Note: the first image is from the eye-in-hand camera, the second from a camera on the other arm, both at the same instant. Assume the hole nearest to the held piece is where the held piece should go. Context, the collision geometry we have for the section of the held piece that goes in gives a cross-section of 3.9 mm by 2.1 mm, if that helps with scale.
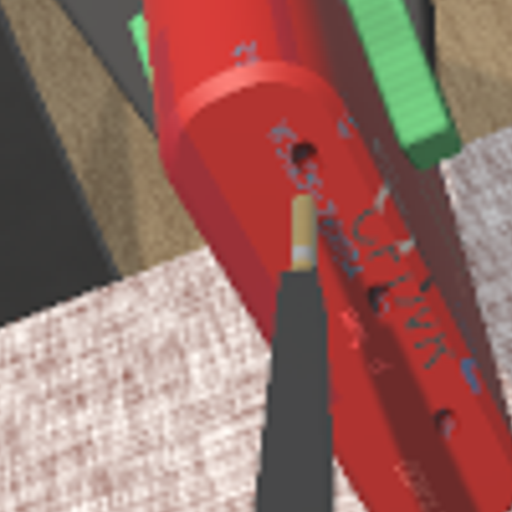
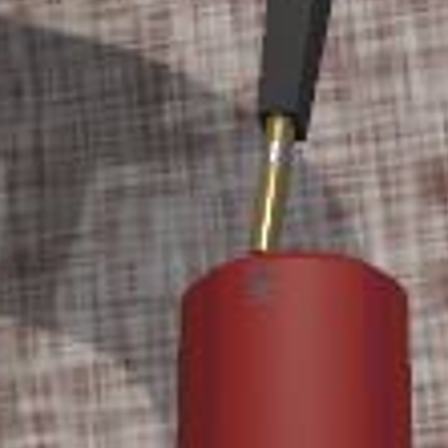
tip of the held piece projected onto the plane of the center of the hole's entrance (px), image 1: (298, 176)
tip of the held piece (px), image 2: (262, 259)
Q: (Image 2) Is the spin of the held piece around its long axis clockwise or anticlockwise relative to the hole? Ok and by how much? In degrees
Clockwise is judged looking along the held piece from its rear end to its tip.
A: Hard to tell from this view: somewhere between 43 degrees clockwise and 6 degrees clockwise. A closer look or another angle would help.
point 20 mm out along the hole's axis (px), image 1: (331, 282)
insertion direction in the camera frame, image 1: [-0.04, -0.72, 0.69]
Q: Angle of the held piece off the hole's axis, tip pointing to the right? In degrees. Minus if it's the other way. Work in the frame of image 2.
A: -7
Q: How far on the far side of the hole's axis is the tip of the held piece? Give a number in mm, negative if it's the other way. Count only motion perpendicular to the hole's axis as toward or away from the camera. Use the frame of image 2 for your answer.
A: +1
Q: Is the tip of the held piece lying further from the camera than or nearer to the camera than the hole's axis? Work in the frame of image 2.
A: further
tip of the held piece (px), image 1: (305, 208)
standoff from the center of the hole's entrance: 6 mm
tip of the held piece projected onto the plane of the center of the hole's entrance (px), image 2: (262, 318)
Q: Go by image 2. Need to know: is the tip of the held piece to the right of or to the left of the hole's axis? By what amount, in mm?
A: right, 1 mm
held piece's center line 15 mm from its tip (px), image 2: (284, 105)
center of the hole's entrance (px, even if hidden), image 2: (245, 311)
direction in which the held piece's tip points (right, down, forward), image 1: [0.08, -0.73, 0.68]
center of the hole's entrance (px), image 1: (307, 159)
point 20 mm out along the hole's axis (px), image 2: (247, 105)
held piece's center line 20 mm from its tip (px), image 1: (301, 340)
